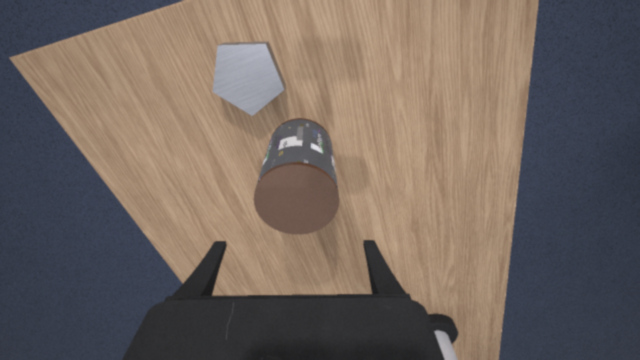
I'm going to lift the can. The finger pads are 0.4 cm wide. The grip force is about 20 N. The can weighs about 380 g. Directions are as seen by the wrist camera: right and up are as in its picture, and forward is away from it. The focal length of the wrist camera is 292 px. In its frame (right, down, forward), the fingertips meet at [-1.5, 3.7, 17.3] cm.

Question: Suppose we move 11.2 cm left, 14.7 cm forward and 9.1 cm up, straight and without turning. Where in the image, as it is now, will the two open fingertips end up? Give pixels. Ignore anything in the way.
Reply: [166, 130] and [241, 130]

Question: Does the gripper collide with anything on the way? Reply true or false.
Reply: true
